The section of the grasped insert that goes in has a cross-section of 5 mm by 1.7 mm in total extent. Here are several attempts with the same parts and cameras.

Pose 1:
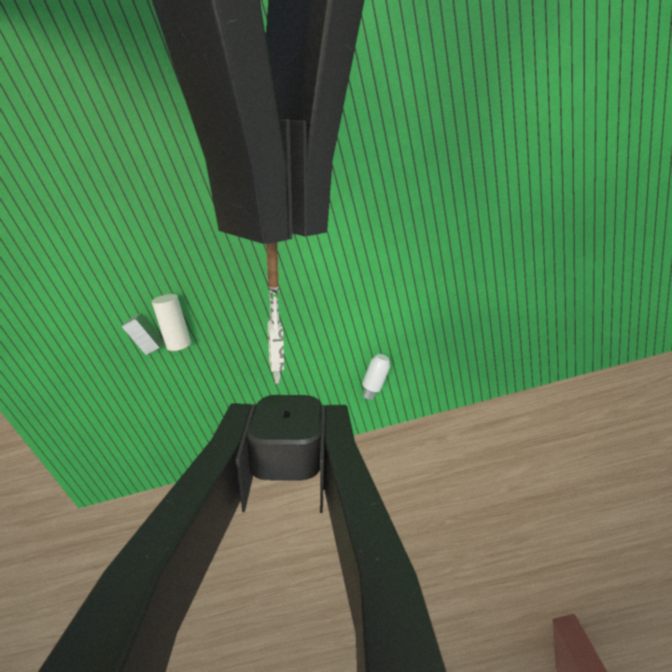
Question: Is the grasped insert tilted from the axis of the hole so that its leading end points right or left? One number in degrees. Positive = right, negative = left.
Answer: 0
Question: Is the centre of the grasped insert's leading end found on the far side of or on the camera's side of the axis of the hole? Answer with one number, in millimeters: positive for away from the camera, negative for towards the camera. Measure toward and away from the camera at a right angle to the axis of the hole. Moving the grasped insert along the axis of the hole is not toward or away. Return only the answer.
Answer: -1

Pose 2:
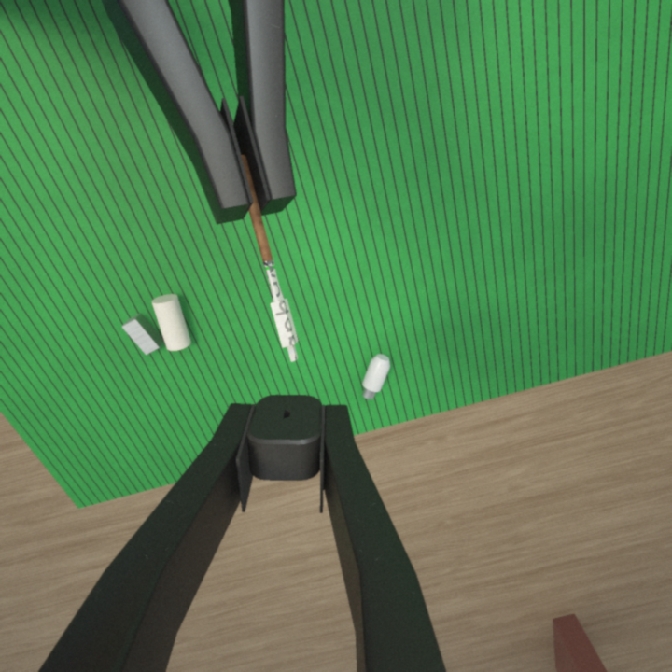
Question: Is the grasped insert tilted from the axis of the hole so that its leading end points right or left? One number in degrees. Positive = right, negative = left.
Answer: +14
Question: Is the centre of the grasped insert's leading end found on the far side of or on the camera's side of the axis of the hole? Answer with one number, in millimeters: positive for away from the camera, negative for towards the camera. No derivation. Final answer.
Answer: -2

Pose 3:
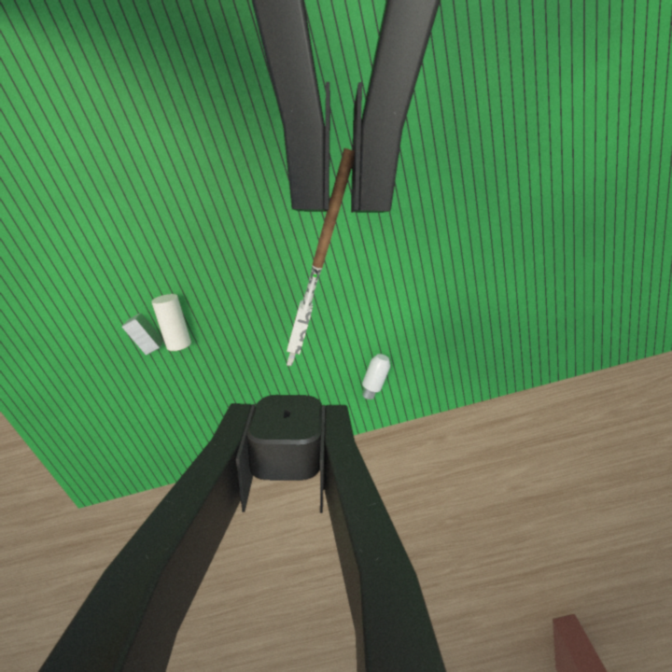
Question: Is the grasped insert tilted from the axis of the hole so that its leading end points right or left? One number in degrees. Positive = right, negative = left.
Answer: -15
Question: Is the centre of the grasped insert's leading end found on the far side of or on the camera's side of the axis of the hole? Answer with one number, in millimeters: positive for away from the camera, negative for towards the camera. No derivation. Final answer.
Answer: -5

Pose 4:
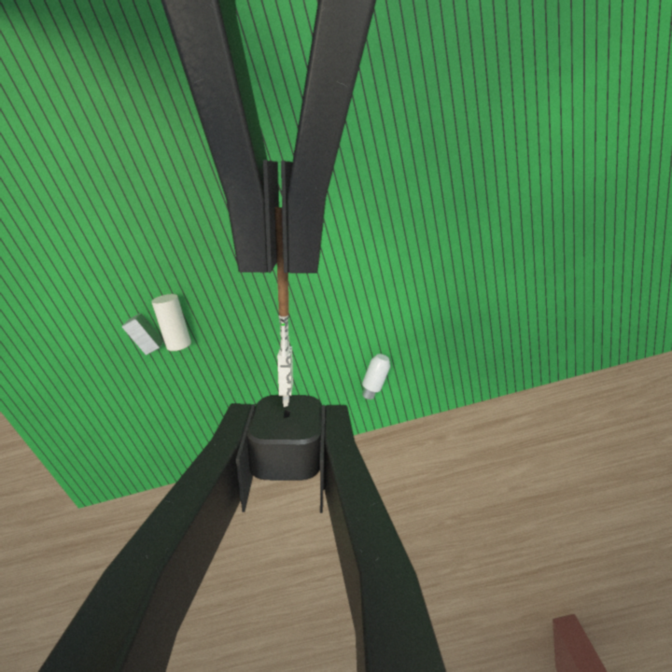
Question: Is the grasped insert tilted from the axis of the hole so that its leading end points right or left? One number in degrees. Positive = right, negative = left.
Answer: 0
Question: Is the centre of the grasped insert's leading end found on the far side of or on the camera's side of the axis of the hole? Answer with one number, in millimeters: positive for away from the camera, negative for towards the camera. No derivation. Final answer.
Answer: 0

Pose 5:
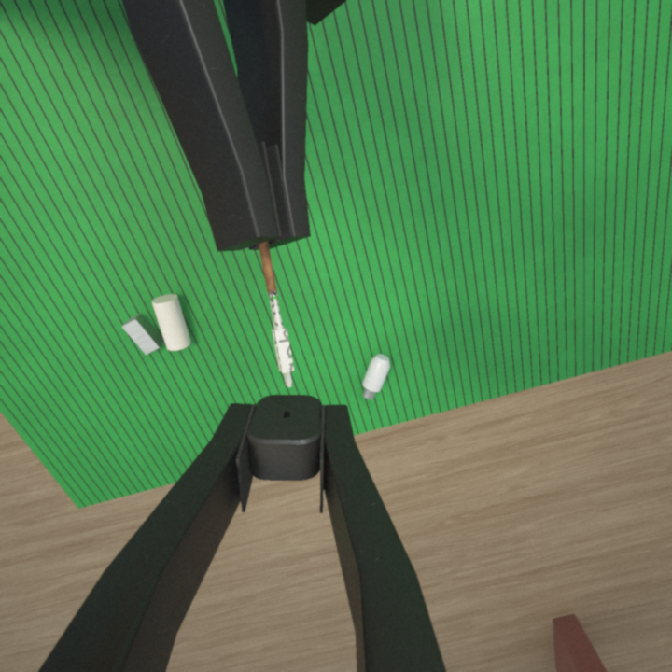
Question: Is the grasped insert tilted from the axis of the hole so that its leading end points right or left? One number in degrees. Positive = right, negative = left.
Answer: +9
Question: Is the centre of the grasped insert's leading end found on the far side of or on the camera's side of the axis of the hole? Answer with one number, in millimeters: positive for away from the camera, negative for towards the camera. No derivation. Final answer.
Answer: +2

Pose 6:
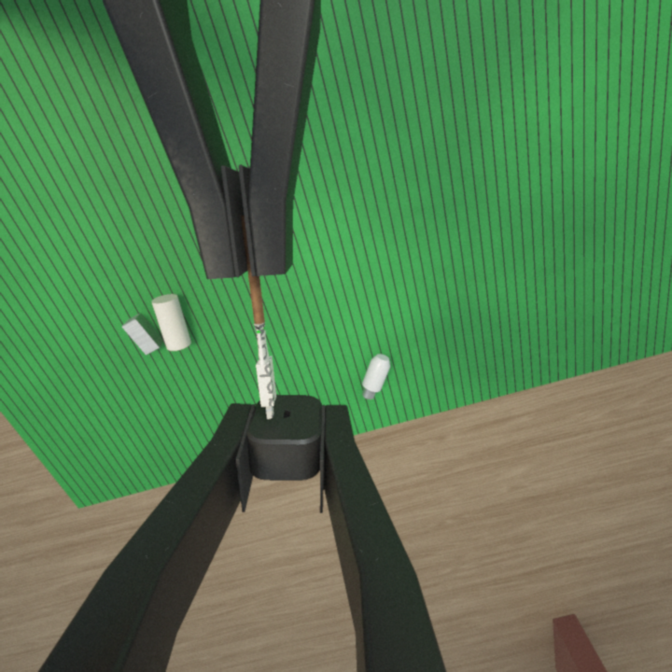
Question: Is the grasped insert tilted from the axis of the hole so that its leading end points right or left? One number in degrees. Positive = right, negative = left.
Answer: +4
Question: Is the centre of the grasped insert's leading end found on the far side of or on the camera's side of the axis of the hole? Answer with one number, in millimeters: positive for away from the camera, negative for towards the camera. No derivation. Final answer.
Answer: -5

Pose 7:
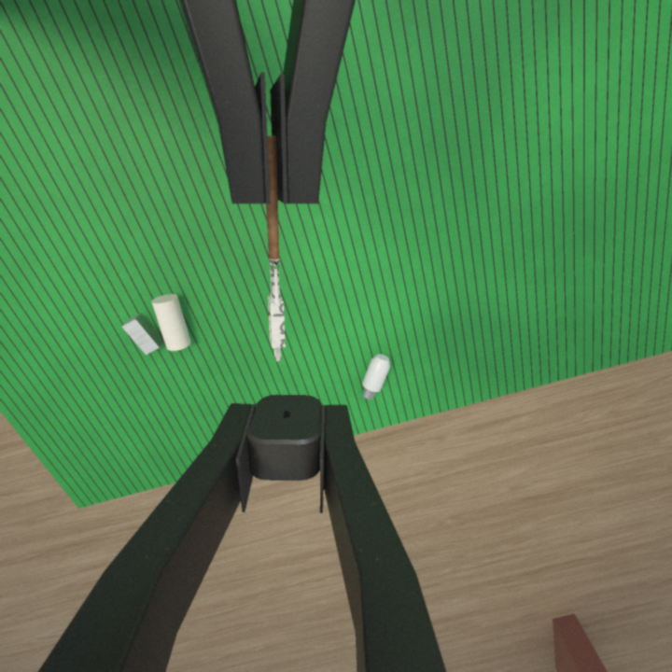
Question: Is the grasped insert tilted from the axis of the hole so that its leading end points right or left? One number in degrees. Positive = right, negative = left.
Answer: 0
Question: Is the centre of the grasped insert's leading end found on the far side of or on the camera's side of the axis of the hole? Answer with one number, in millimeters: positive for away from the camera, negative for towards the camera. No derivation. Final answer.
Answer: -3
